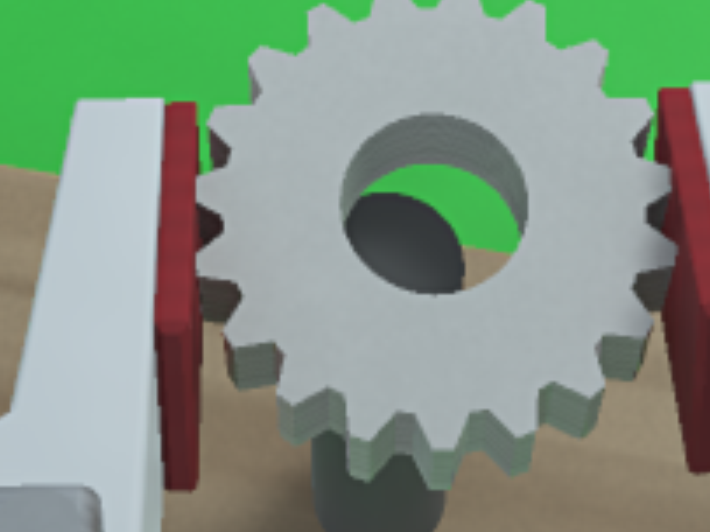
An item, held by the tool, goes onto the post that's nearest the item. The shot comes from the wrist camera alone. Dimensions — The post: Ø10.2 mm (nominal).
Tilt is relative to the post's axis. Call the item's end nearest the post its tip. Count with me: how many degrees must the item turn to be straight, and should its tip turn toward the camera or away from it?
3 degrees, toward the camera.
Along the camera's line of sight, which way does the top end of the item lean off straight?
Toward the camera
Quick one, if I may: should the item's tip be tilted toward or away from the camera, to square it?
Toward
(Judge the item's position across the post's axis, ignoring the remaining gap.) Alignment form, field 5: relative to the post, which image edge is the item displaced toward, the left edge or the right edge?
Right edge
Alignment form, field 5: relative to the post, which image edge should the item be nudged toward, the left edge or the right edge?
Left edge
